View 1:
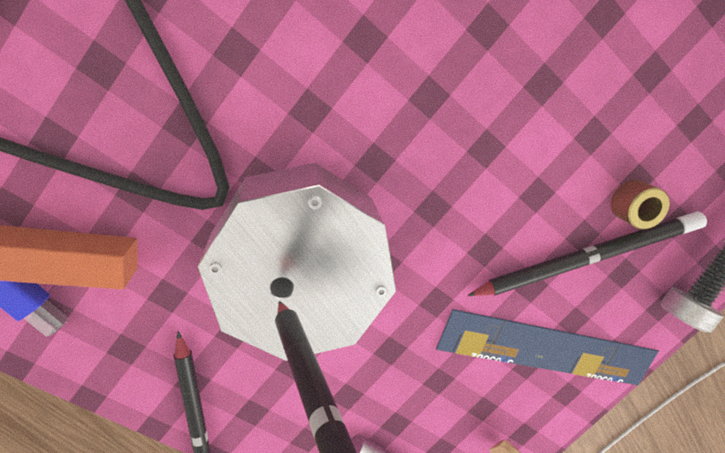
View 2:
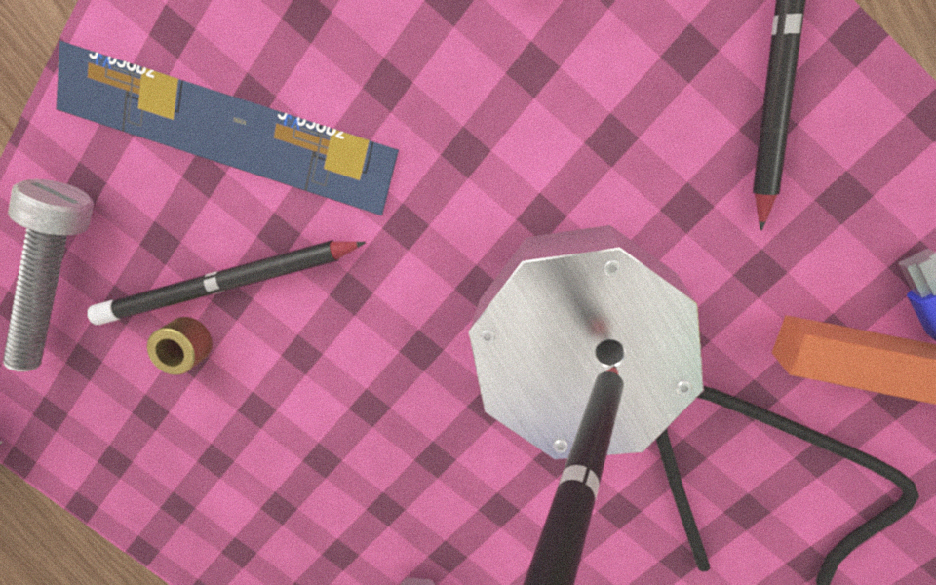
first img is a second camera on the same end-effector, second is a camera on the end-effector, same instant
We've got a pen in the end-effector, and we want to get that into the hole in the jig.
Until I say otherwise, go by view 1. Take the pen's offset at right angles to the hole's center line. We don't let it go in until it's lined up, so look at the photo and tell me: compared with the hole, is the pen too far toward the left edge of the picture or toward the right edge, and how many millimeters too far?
Toward the left edge, 0.8 mm
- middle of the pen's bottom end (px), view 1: (279, 301)
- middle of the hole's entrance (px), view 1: (281, 288)
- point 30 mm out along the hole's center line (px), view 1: (280, 324)
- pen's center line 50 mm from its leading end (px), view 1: (306, 371)
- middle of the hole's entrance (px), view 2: (609, 353)
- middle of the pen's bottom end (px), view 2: (614, 366)
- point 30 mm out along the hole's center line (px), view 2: (617, 389)
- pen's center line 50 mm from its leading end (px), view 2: (593, 436)
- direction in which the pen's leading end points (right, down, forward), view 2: [0.34, -0.30, 0.89]
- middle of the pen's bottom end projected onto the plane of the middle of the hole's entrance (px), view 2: (611, 353)
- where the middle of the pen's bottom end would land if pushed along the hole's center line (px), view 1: (280, 288)
